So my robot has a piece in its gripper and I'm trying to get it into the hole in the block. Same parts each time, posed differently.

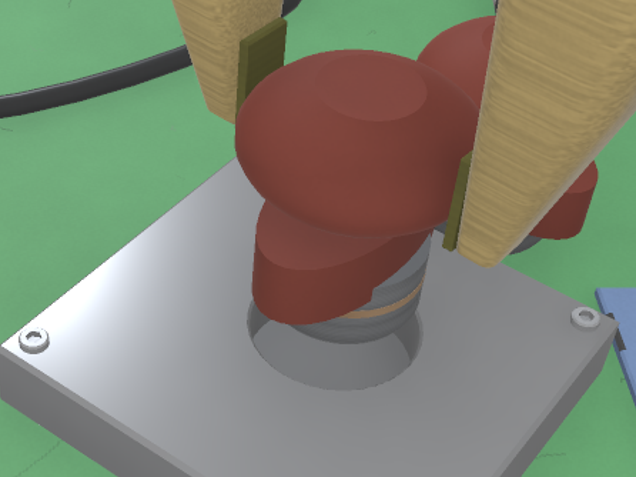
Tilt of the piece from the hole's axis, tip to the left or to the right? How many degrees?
0.0 deg
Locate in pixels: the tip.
[341, 290]

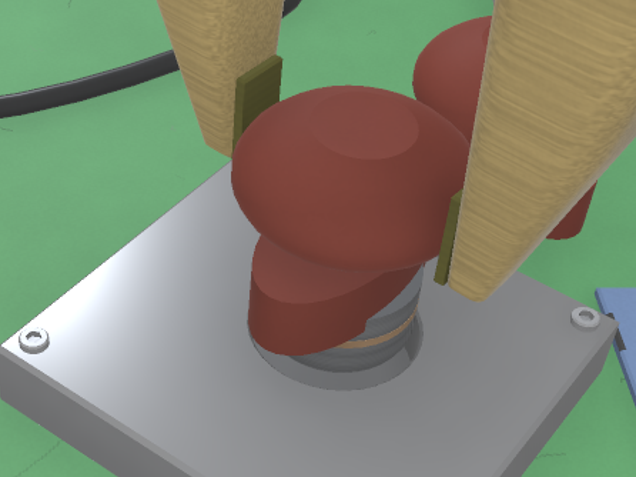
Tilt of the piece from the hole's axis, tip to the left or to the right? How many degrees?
0.0 deg
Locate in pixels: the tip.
[335, 318]

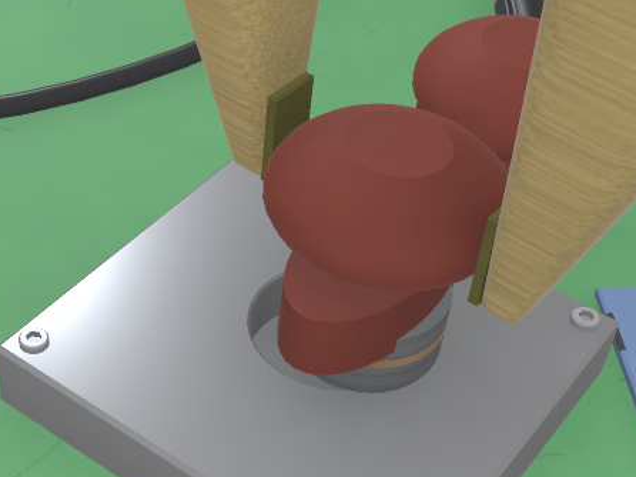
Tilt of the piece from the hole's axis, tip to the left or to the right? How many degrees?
Left, 0.7 deg
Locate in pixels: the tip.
[362, 338]
